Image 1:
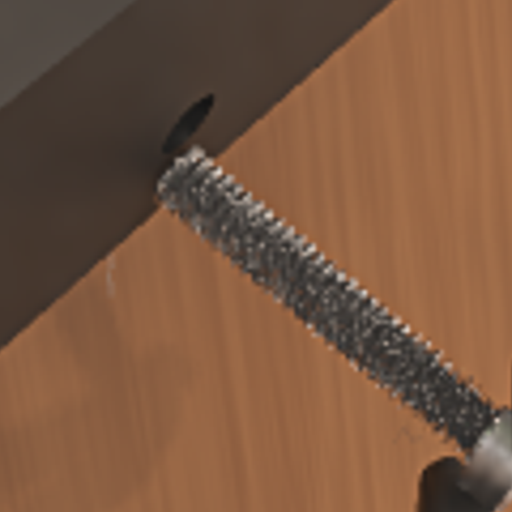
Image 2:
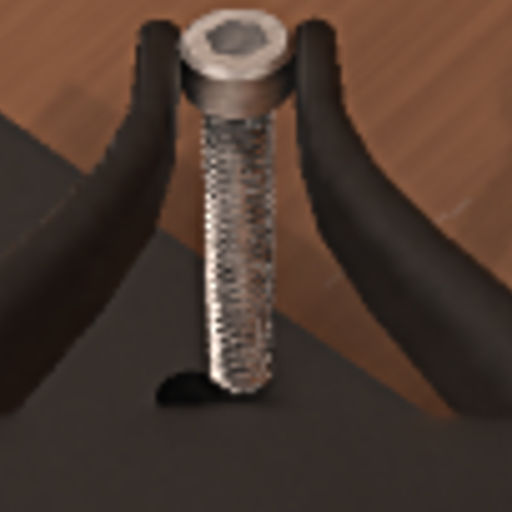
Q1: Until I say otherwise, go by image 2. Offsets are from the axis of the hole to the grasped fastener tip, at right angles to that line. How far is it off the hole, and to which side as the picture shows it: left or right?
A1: 5 mm to the right
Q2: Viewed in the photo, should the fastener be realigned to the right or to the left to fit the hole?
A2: Left
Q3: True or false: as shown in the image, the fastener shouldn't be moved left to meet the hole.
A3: False
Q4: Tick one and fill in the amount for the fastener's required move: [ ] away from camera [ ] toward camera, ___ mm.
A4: Toward camera, 2 mm
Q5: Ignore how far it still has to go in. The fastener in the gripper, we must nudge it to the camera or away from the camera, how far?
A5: To the camera, 2 mm.
